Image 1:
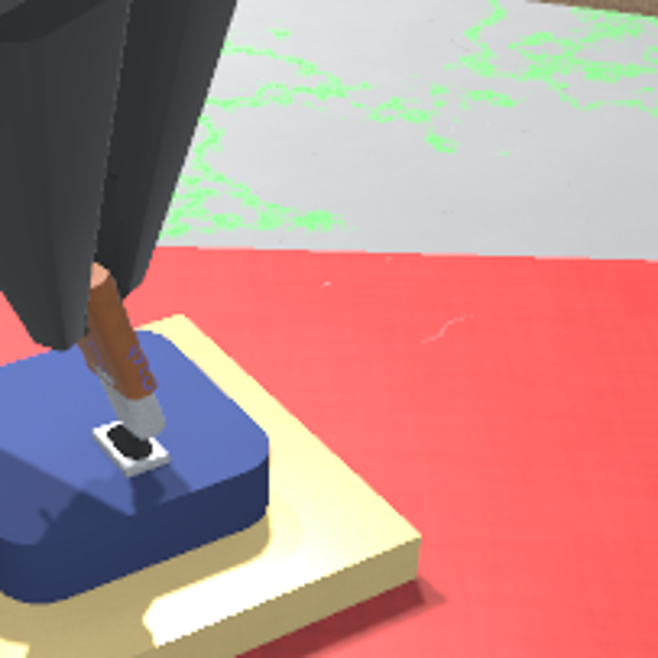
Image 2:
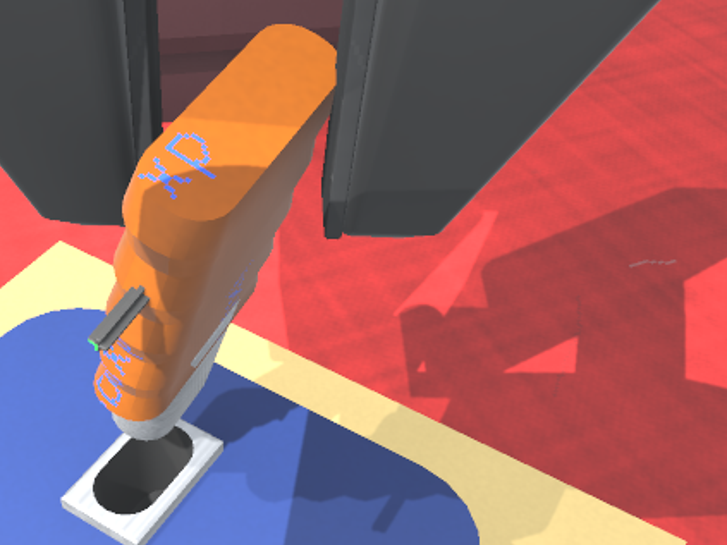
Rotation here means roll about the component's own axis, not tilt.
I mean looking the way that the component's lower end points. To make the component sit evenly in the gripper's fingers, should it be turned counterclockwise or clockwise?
Counterclockwise

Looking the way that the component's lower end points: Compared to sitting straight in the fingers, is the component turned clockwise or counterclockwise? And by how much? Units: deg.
Clockwise, 29.0°

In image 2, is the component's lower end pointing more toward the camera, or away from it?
Away

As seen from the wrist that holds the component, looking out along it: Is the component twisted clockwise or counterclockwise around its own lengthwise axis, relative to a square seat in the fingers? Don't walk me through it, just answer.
Clockwise
